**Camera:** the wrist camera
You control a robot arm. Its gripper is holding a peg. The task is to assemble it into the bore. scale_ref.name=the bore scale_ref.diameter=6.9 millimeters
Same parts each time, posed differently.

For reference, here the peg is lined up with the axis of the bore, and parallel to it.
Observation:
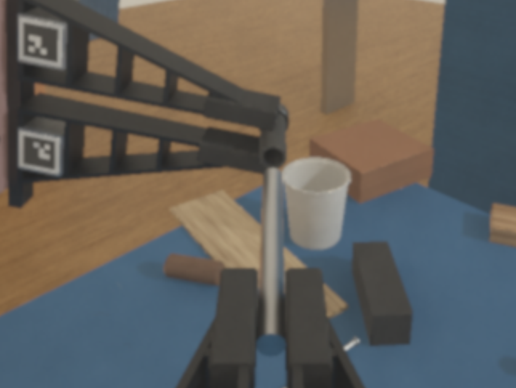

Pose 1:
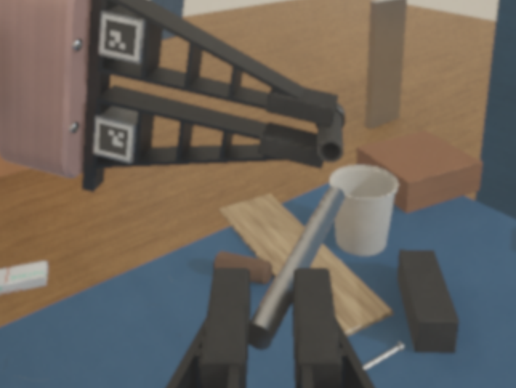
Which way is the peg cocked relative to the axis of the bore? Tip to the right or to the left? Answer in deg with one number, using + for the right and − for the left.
15

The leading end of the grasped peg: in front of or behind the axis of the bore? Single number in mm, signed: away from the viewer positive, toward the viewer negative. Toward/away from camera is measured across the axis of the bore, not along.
2.4

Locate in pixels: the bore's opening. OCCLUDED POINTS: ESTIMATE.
(330, 151)

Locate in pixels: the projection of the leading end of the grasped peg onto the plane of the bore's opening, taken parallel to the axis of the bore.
(334, 157)

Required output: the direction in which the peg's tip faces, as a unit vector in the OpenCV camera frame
[0.33, -0.24, 0.92]

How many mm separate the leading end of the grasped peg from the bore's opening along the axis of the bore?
24.6 mm

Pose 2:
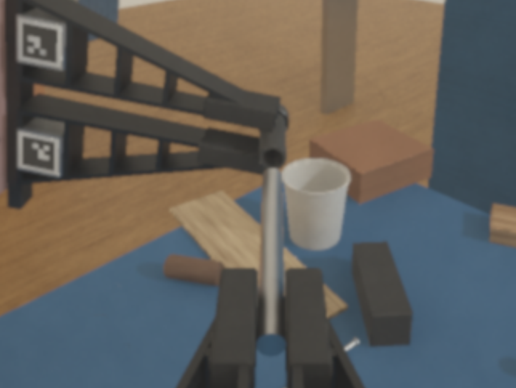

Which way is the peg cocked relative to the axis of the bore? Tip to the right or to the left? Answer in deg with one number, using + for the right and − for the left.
0

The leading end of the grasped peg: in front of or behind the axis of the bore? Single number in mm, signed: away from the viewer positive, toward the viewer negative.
-0.1

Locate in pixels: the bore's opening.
(272, 158)

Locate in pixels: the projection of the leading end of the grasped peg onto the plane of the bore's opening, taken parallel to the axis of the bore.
(272, 158)

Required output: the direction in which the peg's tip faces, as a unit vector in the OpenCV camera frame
[-0.02, -0.35, 0.94]

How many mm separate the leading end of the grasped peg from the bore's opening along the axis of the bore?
11.3 mm

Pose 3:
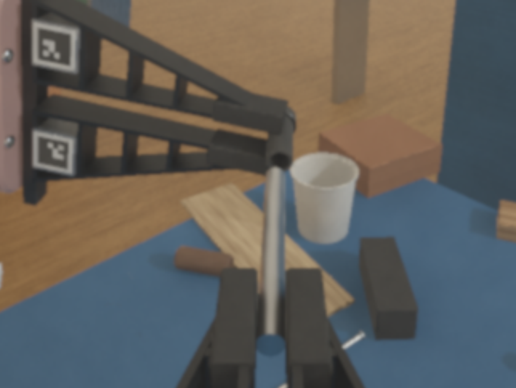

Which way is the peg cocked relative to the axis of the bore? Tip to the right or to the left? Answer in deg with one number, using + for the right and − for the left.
0

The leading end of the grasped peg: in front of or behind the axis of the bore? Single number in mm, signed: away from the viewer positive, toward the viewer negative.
-3.6

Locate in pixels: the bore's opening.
(279, 161)

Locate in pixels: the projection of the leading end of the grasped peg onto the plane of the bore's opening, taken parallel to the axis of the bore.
(276, 152)

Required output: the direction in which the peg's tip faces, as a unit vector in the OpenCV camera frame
[0.00, -0.35, 0.94]

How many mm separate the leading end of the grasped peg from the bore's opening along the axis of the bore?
14.9 mm

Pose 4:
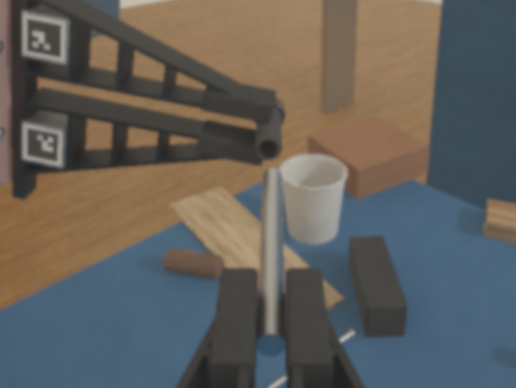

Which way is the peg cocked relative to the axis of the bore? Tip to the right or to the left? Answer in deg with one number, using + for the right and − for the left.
0

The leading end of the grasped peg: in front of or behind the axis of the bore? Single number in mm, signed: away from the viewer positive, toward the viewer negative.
-0.7

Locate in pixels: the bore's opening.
(268, 149)

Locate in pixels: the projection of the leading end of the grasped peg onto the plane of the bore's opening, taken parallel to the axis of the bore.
(272, 147)

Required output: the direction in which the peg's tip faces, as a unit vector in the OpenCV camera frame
[-0.02, -0.35, 0.94]

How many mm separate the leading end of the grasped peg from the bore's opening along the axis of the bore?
18.8 mm

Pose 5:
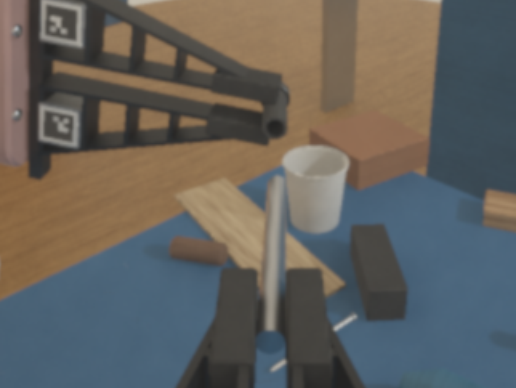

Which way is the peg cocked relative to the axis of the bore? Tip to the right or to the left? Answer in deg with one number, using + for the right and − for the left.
2

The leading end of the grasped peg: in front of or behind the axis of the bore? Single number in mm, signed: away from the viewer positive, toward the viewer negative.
4.7

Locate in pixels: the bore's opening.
(275, 128)

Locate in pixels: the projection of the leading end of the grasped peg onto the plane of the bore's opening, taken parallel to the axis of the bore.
(277, 140)

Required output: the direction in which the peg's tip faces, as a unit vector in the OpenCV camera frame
[0.01, -0.30, 0.96]

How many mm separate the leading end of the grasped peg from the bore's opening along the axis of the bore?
29.8 mm

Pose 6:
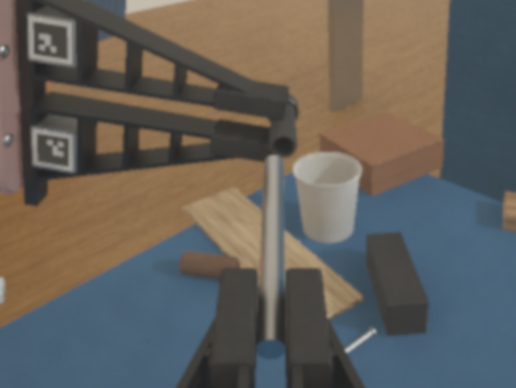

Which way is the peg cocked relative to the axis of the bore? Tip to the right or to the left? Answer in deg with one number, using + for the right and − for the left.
1

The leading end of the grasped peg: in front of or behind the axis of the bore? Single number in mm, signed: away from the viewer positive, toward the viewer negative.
-2.0

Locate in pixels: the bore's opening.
(283, 146)

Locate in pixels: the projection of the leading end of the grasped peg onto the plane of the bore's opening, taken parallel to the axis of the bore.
(274, 141)

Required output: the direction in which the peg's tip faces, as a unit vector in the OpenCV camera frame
[-0.01, -0.44, 0.90]

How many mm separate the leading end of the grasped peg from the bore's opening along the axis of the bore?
14.6 mm

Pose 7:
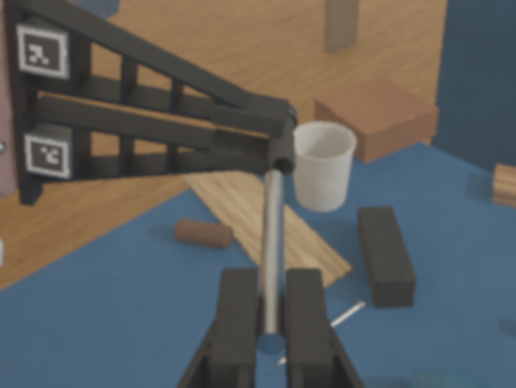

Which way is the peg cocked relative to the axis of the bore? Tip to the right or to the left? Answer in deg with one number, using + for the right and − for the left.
0

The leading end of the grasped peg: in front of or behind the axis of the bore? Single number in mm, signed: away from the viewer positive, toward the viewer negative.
-2.4

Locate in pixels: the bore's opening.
(281, 166)

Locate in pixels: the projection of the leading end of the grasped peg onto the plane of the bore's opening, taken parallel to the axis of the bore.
(274, 160)

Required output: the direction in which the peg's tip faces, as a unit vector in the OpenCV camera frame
[-0.01, -0.33, 0.94]

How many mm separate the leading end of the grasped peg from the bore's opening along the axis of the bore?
9.6 mm
